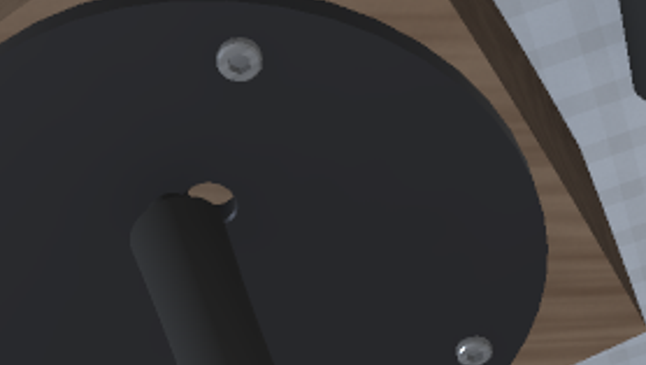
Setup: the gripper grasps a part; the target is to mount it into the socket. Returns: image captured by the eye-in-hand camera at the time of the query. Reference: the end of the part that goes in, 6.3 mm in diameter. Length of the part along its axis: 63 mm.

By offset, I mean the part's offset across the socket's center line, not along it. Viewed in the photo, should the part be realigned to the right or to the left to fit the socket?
Right
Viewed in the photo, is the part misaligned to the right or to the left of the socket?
Left
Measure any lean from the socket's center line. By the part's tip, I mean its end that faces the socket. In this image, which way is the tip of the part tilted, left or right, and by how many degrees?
Left, 19 degrees
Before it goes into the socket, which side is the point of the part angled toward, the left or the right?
It's angled toward the left.
